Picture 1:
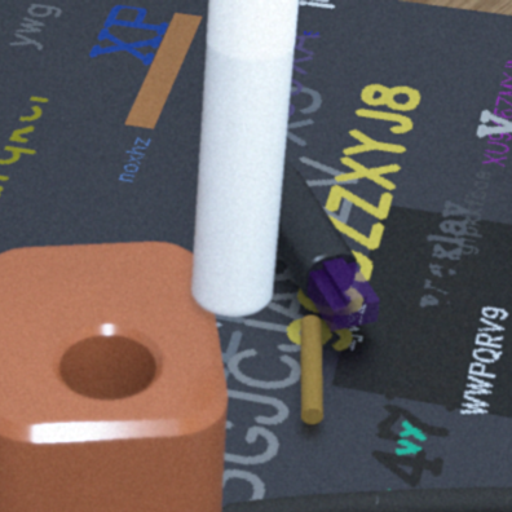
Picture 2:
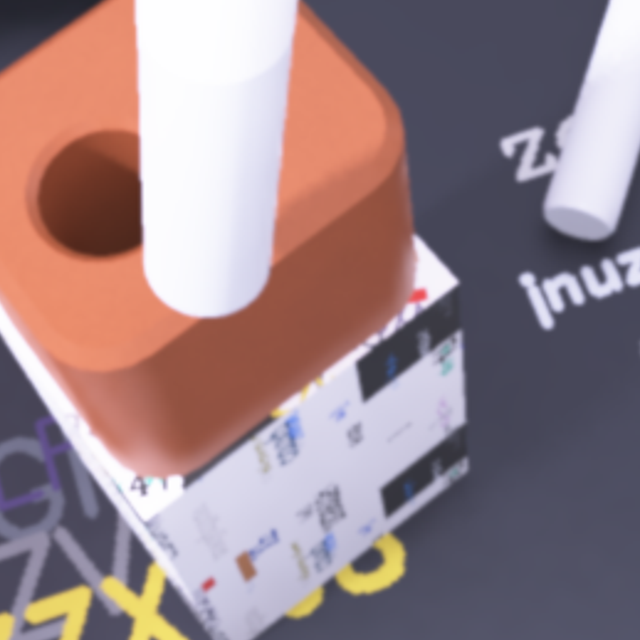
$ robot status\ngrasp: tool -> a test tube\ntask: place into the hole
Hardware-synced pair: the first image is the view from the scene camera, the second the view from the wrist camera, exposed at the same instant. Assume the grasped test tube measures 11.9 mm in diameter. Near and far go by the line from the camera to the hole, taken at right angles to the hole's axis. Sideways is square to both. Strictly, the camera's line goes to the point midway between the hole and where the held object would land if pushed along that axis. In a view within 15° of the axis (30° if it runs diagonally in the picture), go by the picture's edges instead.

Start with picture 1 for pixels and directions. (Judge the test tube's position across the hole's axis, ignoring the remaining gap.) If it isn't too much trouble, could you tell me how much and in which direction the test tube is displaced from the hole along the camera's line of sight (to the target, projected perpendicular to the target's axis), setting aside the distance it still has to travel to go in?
3.6 mm away from the camera
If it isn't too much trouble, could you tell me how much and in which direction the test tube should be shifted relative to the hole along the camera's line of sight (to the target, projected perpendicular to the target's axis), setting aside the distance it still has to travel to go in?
3.6 mm toward the camera
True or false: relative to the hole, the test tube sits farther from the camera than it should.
True
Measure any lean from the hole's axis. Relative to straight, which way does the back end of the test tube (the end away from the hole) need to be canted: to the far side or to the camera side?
Camera side
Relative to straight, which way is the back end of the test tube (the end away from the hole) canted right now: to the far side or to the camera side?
Far side
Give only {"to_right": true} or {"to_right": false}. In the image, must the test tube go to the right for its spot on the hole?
{"to_right": false}
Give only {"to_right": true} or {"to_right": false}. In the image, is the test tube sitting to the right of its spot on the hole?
{"to_right": true}
